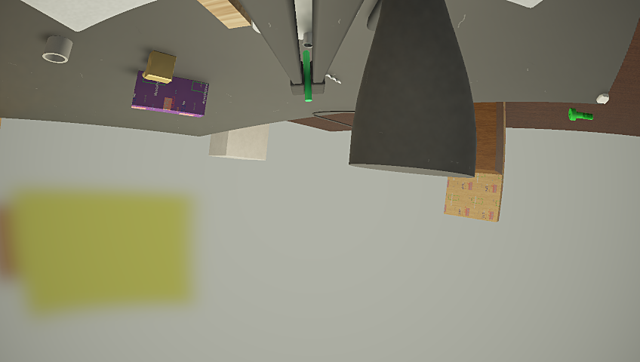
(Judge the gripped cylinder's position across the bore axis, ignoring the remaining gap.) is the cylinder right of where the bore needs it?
no
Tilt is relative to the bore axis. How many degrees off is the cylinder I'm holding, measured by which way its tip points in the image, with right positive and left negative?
-8°
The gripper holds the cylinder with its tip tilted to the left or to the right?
The tip is tilted to the left.
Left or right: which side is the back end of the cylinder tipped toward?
Right
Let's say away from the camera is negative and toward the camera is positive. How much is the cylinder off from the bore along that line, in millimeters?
-3.2 mm
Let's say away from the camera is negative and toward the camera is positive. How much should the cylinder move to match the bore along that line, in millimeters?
+3.2 mm
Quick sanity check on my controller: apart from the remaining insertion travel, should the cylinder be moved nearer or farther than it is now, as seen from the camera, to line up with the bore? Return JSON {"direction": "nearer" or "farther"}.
{"direction": "nearer"}
